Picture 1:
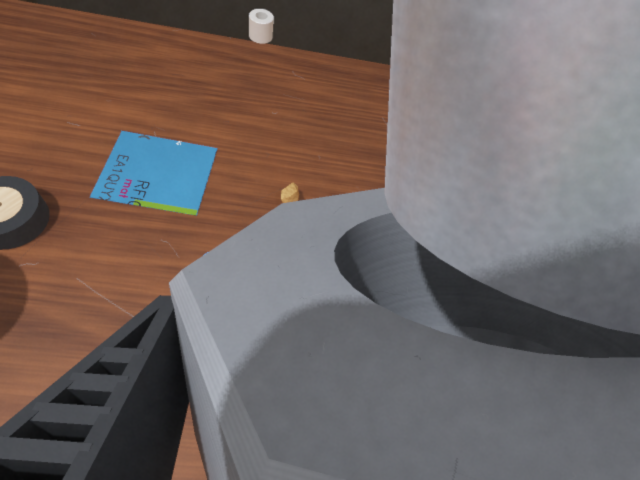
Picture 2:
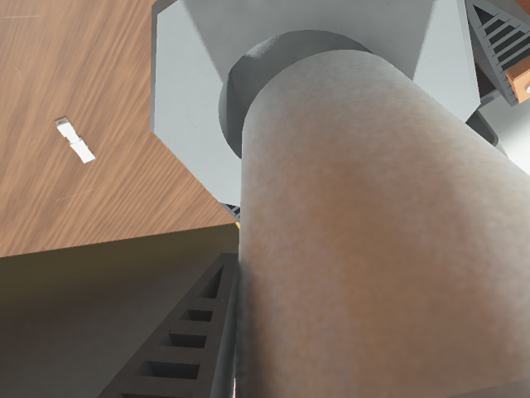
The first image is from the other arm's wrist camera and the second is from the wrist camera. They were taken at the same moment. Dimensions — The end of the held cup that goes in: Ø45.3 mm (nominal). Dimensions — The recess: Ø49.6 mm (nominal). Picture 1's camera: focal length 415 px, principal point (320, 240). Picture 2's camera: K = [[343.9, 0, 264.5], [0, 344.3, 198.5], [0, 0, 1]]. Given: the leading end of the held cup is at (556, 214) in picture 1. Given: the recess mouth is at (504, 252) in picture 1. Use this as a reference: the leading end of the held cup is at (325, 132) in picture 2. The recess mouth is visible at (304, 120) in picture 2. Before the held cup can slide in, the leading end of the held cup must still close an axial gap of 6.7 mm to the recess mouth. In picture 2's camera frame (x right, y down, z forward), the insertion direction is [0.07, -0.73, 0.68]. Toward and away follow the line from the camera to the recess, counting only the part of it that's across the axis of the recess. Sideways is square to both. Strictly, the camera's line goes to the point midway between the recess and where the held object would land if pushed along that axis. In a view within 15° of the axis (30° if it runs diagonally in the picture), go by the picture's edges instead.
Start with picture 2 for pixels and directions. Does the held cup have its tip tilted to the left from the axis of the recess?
yes
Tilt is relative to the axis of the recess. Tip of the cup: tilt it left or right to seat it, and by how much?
Right by 12°
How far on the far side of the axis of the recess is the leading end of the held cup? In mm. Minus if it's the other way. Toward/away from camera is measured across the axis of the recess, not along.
-0.1
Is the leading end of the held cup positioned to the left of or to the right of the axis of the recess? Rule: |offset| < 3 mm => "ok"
right
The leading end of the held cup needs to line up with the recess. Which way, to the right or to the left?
left
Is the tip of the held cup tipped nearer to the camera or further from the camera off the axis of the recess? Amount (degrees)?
4° nearer
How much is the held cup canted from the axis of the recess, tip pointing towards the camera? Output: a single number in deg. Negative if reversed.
+4
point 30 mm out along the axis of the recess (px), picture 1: (537, 20)
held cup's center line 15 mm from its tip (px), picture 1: (608, 97)
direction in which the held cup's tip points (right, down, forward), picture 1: [-0.09, 0.85, 0.52]
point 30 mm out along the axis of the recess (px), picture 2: (305, 195)
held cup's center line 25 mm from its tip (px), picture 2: (355, 201)
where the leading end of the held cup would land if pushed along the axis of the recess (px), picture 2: (324, 118)
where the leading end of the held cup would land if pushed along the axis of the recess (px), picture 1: (548, 261)
